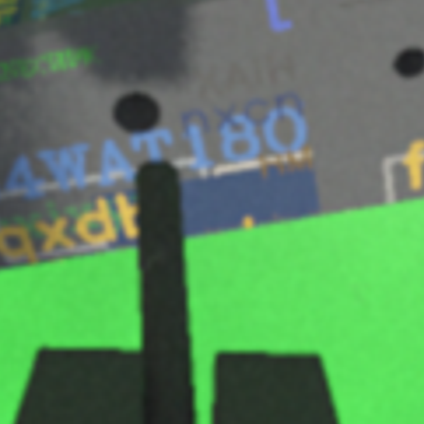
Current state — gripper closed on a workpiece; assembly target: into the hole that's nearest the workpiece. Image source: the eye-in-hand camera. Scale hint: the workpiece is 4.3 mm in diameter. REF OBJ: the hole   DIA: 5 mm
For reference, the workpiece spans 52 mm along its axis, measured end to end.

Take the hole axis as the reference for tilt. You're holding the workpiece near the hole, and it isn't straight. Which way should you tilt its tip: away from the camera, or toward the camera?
away
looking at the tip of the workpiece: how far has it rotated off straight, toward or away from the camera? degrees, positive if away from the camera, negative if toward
-10°
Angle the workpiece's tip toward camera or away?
away
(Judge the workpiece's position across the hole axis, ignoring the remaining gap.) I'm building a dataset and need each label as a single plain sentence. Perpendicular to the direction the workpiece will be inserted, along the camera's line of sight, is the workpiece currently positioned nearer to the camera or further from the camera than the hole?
It is positioned nearer to the camera.
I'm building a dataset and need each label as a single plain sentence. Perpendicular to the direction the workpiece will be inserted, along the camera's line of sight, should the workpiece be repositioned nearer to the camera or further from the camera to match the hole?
It should be repositioned further from the camera.
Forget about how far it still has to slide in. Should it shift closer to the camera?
No
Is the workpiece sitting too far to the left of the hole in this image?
No
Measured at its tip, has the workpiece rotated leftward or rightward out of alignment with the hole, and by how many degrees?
Leftward, 3°
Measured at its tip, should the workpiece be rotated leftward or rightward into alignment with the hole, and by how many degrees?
Rightward, 3°
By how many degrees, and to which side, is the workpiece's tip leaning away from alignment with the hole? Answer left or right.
3 degrees, left
